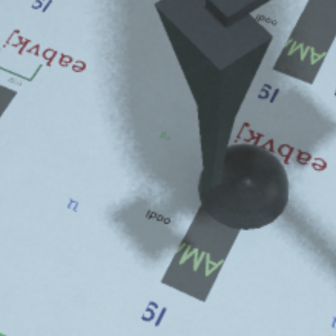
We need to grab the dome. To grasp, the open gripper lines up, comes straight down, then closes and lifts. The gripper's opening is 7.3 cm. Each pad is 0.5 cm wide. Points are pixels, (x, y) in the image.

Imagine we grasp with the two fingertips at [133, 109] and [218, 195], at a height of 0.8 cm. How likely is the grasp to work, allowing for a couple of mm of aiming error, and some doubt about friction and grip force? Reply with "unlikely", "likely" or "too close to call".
unlikely
